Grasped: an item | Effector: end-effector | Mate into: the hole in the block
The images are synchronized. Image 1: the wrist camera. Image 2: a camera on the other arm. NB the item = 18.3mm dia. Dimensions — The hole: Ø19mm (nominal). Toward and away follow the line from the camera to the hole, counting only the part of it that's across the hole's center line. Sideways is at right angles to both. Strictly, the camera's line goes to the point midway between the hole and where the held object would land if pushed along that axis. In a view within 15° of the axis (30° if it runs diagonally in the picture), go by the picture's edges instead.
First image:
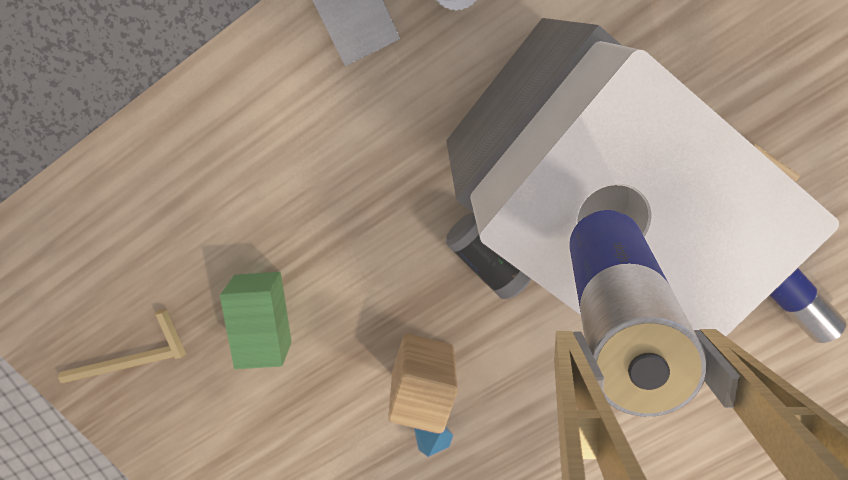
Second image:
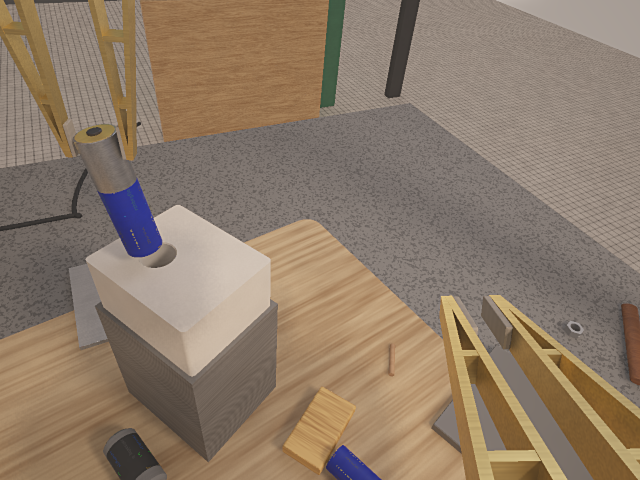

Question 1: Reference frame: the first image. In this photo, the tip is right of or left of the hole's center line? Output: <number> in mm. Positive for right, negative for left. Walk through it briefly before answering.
Tip at (605, 243), hole at (613, 220)
Gap along the axis ≈ 9.2 mm
Pushed straight in, it lands at (596, 231)
Its miss has a component of 15.6 px left
Scale that way ≈ 3.71 px/mm
Offset = 15.6 / 3.71 = 4.2 mm
Answer: -4.2
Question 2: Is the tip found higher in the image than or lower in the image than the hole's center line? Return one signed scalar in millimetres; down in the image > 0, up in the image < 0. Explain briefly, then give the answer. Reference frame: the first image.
Tip at (605, 243), hole at (613, 220)
Gap along the axis ≈ 9.2 mm
Pushed straight in, it lands at (596, 231)
Its miss has a component of 12.0 px down in the image
Scale that way ≈ 3.53 px/mm
Offset = 12.0 / 3.53 = 3.4 mm
Answer: +3.4
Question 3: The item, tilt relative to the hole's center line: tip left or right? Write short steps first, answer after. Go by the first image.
Tip at (605, 243)
50 mm back along its center line: (634, 329)
If it were straight, that would be at (677, 338)
The difference has a component of 42.8 px left
At about 5.41 px/mm, that's 42.8 / 5.41 = 7.9 mm
Its rear end leans asin(7.9 / 50) = 9° that way, so its tip points right
Answer: Right
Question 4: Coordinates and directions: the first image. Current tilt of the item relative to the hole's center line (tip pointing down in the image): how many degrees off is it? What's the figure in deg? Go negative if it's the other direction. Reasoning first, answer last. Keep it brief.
Tip at (605, 243)
50 mm back along its center line: (634, 329)
If it were straight, that would be at (677, 338)
The difference has a component of 8.0 px up in the image
At about 4.86 px/mm, that's 8.0 / 4.86 = 1.6 mm
Its rear end leans asin(1.6 / 50) = 2° that way, so its tip points down in the image
Answer: +2
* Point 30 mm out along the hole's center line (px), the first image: (650, 262)
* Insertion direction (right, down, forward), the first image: [0.00, -0.34, 0.94]
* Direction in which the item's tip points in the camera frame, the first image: [0.16, -0.31, 0.94]
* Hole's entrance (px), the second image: (157, 254)
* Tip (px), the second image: (144, 246)
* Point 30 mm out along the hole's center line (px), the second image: (147, 211)
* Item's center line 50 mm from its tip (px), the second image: (108, 163)
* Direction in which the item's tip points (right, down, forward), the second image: [0.07, 0.77, 0.64]
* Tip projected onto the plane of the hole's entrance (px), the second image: (148, 258)
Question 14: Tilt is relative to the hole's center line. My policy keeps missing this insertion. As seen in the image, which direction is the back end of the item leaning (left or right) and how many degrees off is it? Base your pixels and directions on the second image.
Left, 8 degrees
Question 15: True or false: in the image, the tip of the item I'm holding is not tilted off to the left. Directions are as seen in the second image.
True
